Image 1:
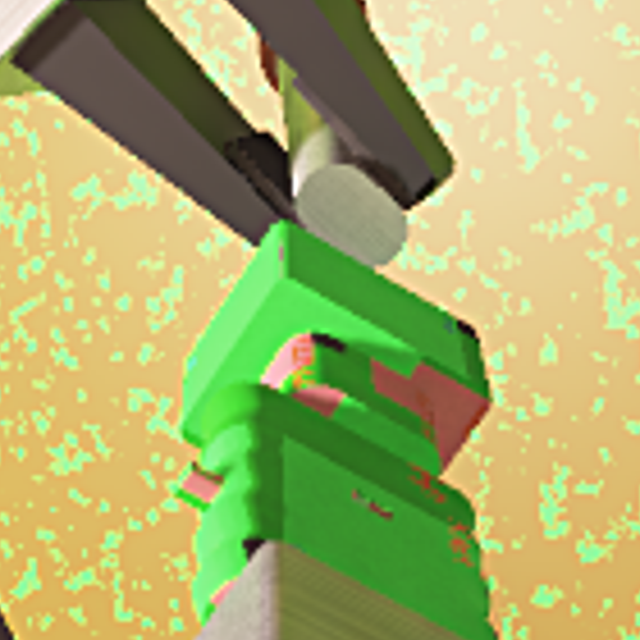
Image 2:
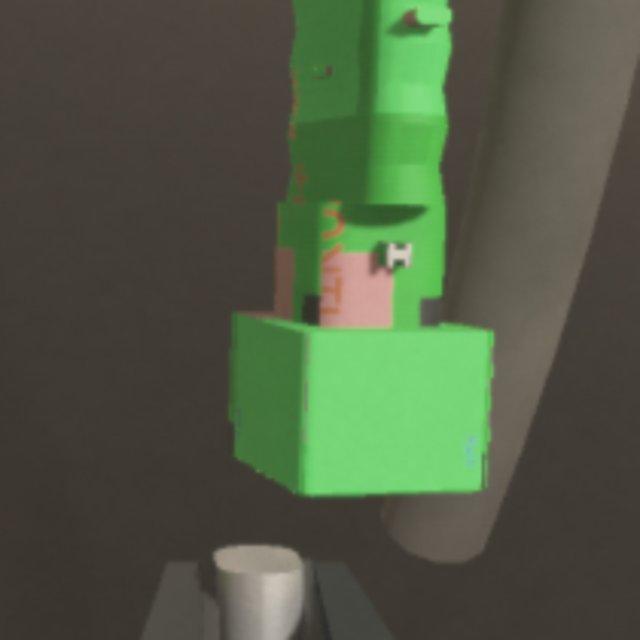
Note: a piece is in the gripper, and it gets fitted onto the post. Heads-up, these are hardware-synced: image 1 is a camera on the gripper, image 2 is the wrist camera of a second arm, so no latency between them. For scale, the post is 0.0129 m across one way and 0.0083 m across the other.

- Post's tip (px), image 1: (352, 217)
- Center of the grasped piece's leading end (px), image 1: (330, 350)
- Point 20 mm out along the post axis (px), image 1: (367, 293)
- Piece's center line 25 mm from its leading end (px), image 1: (338, 463)
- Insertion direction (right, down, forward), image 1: [-0.02, -0.42, 0.91]
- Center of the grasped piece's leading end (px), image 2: (349, 470)
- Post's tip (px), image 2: (257, 559)
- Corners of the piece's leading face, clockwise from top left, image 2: (224, 452), (391, 449), (491, 491), (299, 497)
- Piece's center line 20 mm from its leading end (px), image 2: (356, 274)
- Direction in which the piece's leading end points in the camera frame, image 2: [-0.02, 0.99, 0.11]
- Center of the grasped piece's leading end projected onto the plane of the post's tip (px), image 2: (348, 546)
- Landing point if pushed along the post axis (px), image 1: (326, 319)

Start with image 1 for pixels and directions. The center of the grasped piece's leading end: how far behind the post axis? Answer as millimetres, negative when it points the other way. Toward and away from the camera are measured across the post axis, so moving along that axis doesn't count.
10.7

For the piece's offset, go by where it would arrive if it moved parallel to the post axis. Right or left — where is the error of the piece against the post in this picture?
Left

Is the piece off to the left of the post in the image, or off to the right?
It's off to the left.

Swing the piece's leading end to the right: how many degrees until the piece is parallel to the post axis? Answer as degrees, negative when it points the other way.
-2

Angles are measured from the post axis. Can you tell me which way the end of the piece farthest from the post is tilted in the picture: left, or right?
Left

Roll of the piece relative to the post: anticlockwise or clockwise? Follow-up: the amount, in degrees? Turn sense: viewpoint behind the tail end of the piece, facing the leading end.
14° anticlockwise
